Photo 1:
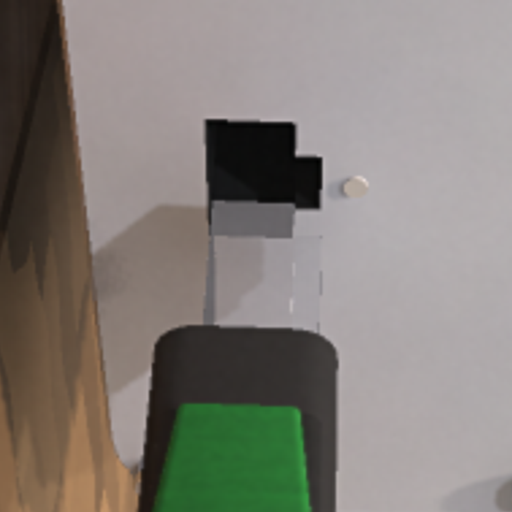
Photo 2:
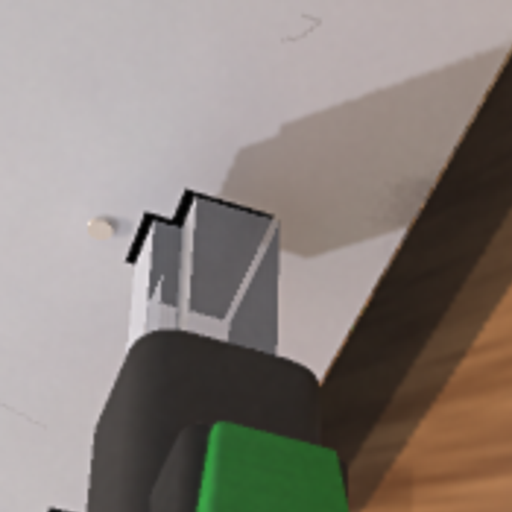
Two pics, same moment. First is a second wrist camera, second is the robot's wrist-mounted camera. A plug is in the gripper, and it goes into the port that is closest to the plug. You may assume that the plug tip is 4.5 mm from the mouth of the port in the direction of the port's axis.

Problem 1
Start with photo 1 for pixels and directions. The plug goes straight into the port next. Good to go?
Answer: Not yet. Shift the plug 0.6 mm left and 3.9 mm toward the camera. Then guide it straight in.
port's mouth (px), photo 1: [250, 181]
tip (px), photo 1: [254, 254]
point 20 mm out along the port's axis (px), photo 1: [240, 359]
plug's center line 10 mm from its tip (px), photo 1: [249, 342]
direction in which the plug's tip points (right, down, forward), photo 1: [0.00, -0.81, 0.58]
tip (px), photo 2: [213, 261]
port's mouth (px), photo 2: [205, 257]
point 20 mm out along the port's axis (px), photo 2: [194, 447]
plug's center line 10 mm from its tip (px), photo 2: [208, 356]
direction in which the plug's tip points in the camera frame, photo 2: [0.00, -0.81, 0.58]
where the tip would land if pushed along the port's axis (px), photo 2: [215, 221]
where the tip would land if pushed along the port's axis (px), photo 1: [256, 217]
